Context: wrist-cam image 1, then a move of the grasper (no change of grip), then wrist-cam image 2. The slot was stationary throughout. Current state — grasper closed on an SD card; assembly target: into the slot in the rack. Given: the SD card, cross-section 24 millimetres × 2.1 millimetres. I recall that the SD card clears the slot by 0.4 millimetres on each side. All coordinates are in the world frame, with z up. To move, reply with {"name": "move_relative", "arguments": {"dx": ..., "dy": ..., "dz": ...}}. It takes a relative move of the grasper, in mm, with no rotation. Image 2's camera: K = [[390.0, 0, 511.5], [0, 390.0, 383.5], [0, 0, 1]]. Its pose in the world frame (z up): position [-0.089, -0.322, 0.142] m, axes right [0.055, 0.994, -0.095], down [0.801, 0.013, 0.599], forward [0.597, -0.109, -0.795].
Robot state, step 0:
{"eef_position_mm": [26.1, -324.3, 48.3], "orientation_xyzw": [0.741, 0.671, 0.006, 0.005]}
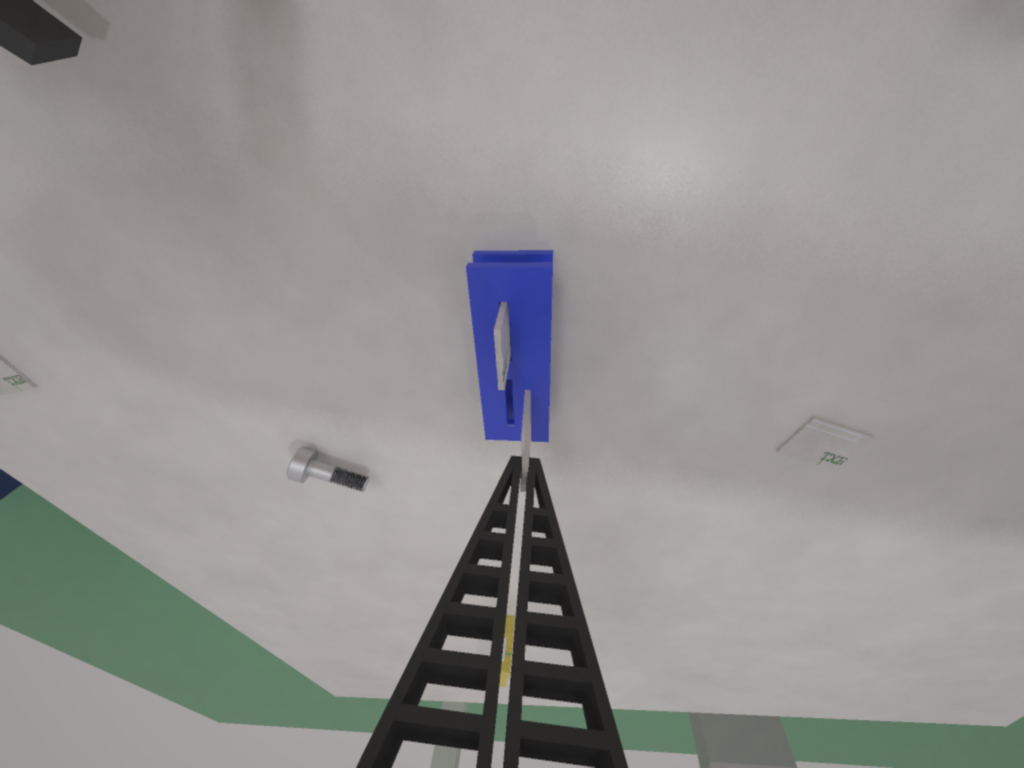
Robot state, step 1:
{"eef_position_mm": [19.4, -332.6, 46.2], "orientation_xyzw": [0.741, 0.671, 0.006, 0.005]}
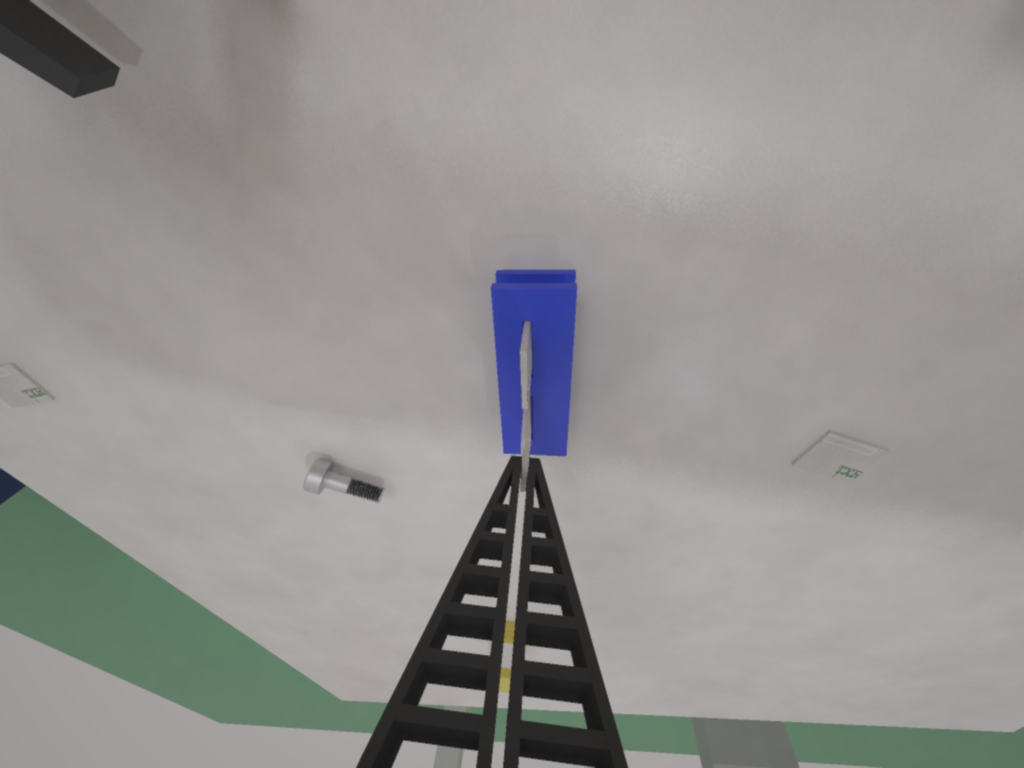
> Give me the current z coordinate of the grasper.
46.2

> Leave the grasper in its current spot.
{"name": "move_relative", "arguments": {"dx": 0.0, "dy": 0.0, "dz": 0.0}}

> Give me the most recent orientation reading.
[0.741, 0.671, 0.006, 0.005]
